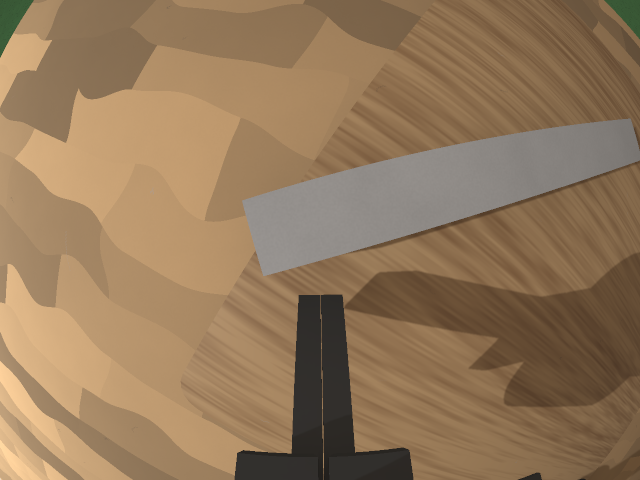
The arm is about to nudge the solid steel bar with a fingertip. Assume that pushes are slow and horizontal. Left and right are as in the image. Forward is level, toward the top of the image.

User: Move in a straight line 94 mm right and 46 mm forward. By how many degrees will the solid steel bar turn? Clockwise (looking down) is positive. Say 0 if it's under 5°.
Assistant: 0

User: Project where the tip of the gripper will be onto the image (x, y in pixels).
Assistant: (544, 185)
